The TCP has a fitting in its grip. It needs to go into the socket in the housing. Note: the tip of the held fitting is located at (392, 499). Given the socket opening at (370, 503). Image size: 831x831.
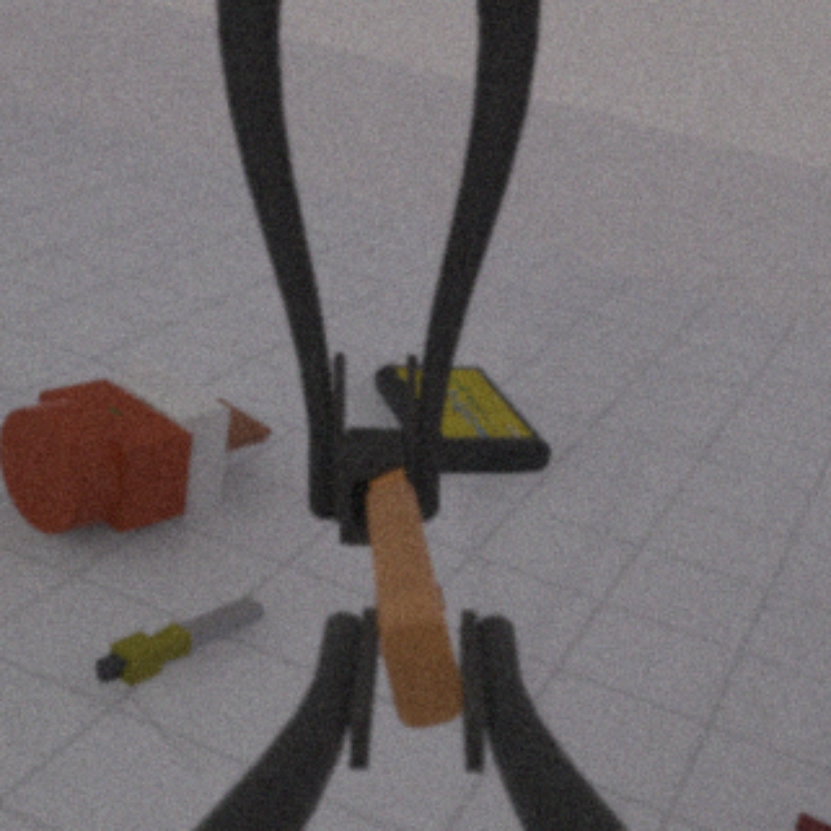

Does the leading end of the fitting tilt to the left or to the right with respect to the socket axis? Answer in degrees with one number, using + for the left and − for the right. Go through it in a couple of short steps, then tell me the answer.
Leading end at (392, 499)
50 mm back along its center line: (407, 584)
If it were straight, that would be at (382, 603)
The difference has a component of 22.1 px to the right
At about 7.4 px/mm, that's 22.1 / 7.4 = 3.0 mm
Its back end leans asin(3.0 / 50) = 3° that way, so its leading end points to the left
=> 3

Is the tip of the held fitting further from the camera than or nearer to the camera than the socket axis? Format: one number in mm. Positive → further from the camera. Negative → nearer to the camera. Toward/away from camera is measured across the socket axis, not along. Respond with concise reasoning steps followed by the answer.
Leading end at (392, 499), socket at (370, 503)
Gap along the axis ≈ 2.2 mm
Pushed straight in, it lands at (393, 496)
Its miss has a component of 10.2 px nearer to the camera
Scale that way ≈ 5.6 px/mm
Offset = 10.2 / 5.6 = 1.8 mm
=> -1.8

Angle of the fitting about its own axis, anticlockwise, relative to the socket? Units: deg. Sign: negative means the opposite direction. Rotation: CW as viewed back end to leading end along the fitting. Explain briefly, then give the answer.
Across its leading end, its midline runs from (376, 503) to (408, 495)
Matched to the socket, that would run from (376, 499) to (409, 499)
So it's rolled about 14° anticlockwise
=> 14

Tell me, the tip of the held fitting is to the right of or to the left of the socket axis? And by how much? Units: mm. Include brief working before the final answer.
Leading end at (392, 499), socket at (370, 503)
Gap along the axis ≈ 2.2 mm
Pushed straight in, it lands at (393, 496)
Its miss has a component of 21.3 px to the right
Scale that way ≈ 5.84 px/mm
Offset = 21.3 / 5.84 = 3.6 mm
=> 3.6 mm right

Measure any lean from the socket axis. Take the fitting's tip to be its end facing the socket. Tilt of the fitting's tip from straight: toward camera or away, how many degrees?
Away, 4°

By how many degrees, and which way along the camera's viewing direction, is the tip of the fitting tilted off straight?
4° away from the camera

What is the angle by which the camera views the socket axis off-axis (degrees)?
17

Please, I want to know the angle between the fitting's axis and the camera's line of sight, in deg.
13

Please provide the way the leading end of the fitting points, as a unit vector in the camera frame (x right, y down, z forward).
[-0.05, -0.20, 0.98]

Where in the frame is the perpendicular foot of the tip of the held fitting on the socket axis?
(370, 507)
